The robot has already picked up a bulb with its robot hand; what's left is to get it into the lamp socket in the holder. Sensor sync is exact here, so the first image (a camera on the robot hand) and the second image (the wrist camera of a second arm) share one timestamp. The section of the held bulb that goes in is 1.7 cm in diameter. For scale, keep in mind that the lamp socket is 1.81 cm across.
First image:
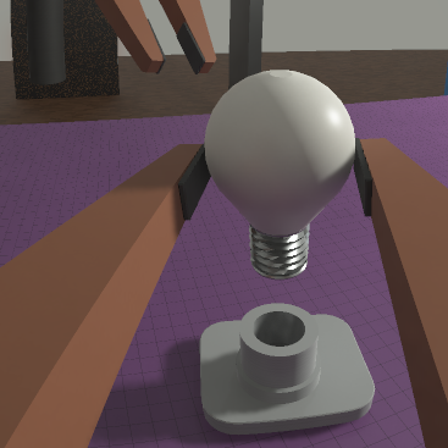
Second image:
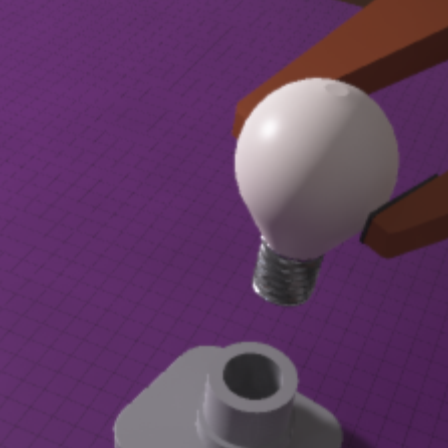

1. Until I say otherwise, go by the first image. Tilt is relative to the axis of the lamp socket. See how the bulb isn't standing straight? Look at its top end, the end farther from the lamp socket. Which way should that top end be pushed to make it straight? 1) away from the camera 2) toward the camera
1
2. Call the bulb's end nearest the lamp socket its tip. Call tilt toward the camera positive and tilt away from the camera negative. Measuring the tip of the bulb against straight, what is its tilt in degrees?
-5°
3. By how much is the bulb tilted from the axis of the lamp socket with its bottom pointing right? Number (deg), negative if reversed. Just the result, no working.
1
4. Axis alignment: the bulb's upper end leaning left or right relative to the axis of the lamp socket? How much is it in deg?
left, 1 degree
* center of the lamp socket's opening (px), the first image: (278, 328)
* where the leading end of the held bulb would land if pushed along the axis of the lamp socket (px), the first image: (277, 339)
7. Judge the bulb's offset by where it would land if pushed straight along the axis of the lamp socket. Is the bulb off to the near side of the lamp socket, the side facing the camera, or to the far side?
near
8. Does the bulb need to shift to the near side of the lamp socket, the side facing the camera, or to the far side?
far
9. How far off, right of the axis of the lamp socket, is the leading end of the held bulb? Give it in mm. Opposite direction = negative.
-0.3
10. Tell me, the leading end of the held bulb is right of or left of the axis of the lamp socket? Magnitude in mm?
left, 0.3 mm
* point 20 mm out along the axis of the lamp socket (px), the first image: (279, 285)
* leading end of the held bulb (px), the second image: (282, 287)
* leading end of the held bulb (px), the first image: (279, 262)
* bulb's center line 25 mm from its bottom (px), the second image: (302, 212)
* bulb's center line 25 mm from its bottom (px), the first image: (279, 192)
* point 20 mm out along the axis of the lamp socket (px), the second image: (260, 331)
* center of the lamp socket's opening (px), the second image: (252, 375)
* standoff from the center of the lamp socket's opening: 33.6 mm
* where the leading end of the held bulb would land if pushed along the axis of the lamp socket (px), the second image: (266, 366)
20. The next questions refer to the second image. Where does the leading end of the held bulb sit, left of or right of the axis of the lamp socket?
right
